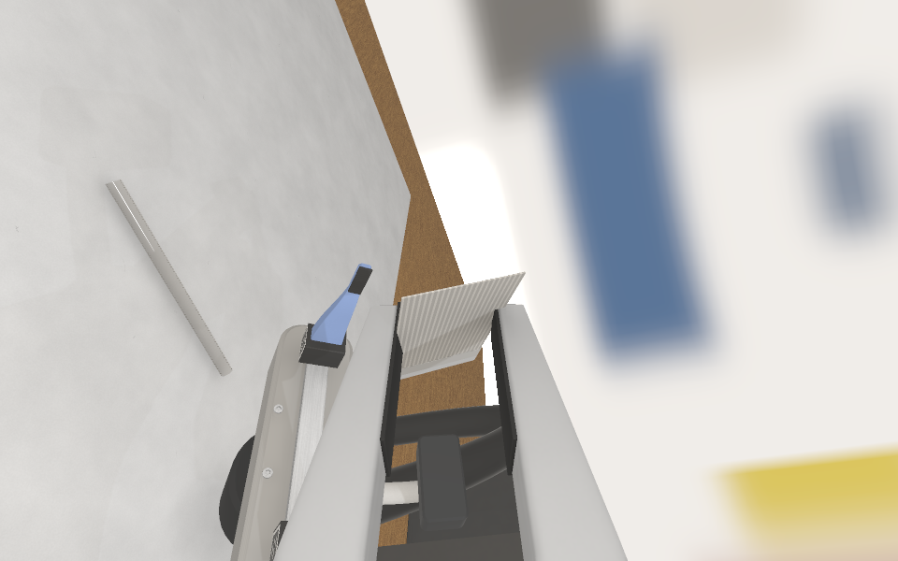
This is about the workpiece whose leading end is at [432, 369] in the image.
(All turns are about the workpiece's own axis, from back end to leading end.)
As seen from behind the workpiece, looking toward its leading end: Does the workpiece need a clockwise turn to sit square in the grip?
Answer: Yes
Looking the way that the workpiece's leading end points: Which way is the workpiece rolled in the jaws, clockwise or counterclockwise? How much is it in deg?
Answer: Counterclockwise, 18°
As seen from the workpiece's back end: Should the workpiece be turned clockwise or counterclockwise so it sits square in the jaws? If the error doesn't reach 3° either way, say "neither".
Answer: Clockwise
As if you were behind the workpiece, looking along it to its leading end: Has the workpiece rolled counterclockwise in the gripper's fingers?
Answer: Yes
